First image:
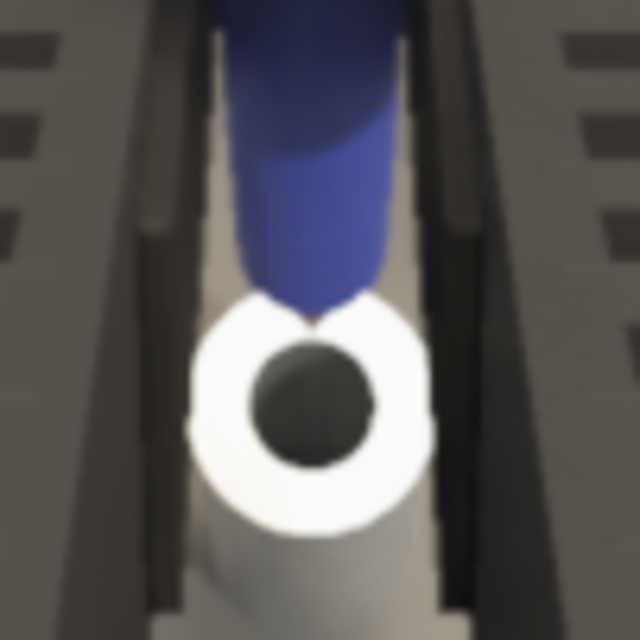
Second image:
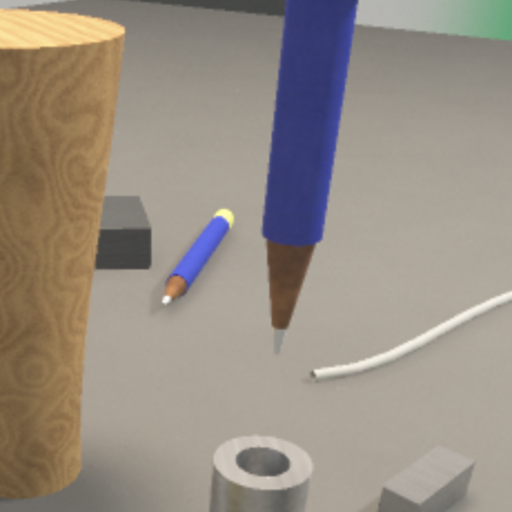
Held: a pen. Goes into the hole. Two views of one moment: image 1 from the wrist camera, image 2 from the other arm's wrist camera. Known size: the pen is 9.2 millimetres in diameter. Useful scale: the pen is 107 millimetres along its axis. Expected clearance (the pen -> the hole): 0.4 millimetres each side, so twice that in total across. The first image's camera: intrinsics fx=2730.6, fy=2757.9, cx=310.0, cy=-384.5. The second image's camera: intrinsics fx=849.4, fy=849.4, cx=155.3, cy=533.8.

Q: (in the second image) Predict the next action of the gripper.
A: It's lined up and straight, so guide it straight in.
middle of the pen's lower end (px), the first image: (312, 327)
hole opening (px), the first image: (312, 404)
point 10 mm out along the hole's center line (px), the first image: (312, 370)
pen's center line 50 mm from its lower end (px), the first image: (310, 64)
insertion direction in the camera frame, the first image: [0.00, 0.49, 0.87]
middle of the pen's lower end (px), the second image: (276, 353)
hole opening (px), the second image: (262, 461)
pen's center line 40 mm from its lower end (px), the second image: (311, 82)
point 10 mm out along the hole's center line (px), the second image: (269, 412)
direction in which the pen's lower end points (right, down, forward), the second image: [-0.03, 0.79, 0.61]
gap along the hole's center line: 21.1 mm
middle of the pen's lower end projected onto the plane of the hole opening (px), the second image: (262, 461)
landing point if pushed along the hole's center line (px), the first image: (312, 403)

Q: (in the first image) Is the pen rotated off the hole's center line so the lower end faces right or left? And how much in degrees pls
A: 0°
